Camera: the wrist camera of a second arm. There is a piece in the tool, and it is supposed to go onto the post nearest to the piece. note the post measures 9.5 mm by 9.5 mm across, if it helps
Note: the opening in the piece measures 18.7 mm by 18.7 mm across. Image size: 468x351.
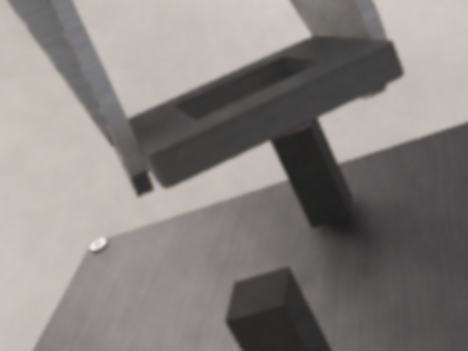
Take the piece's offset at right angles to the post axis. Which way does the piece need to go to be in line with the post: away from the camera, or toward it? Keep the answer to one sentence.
It needs to go toward the camera.

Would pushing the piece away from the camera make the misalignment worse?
Yes

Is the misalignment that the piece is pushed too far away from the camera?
Yes

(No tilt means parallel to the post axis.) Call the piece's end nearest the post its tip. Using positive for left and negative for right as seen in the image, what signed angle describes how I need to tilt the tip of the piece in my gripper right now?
-3°

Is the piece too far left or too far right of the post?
right

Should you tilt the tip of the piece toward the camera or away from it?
away

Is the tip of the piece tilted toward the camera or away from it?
toward
